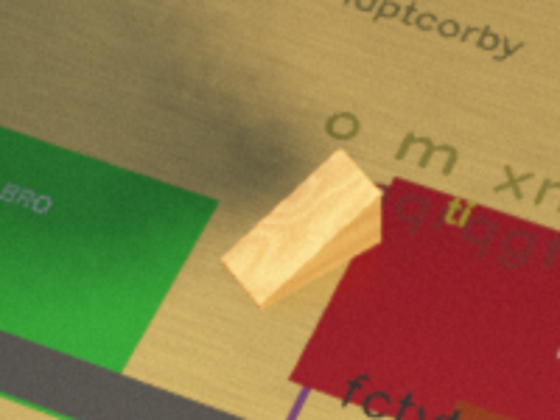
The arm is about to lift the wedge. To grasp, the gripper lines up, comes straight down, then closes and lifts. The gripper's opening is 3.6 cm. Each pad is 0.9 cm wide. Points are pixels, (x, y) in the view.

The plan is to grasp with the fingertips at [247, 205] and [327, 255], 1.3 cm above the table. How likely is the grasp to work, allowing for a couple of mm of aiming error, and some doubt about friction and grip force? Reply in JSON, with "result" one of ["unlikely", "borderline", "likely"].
{"result": "borderline"}
